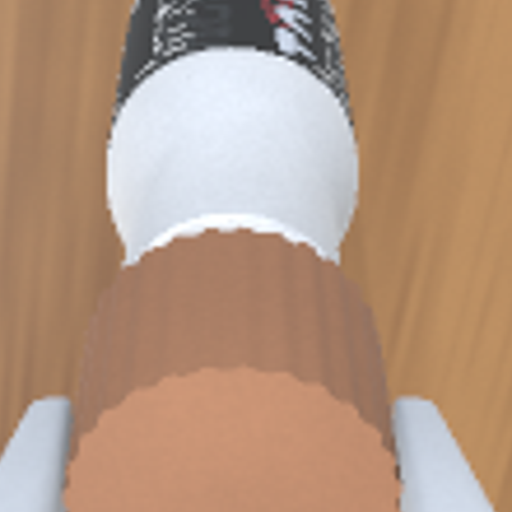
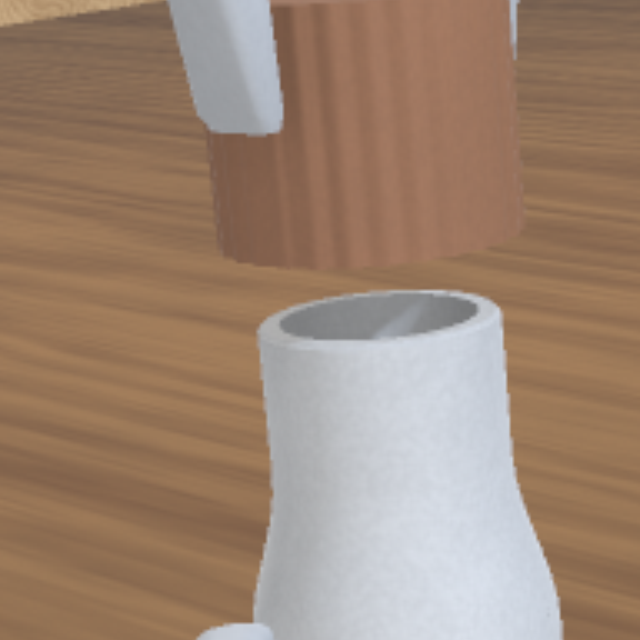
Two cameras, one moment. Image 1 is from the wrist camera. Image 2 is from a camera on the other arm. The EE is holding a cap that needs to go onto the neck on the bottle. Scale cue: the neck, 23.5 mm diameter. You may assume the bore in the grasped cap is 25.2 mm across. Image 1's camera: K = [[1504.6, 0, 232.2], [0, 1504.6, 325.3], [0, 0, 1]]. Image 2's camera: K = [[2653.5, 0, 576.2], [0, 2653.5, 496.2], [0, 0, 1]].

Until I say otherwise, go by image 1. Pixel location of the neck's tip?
(232, 315)
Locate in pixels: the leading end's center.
(232, 356)
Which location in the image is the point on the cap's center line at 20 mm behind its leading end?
(232, 481)
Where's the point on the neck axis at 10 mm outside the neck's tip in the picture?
(232, 369)
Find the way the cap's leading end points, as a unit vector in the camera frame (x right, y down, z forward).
[0.00, -0.53, 0.85]
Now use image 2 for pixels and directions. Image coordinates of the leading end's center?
(372, 236)
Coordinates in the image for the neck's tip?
(379, 316)
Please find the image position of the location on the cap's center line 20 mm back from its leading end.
(353, 25)
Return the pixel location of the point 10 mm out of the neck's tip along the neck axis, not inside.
(369, 214)
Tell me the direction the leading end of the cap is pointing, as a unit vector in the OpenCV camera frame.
[0.07, 0.95, 0.29]
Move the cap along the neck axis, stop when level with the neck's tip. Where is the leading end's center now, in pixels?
(379, 316)
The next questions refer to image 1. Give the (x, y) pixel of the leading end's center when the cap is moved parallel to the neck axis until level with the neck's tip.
(232, 314)
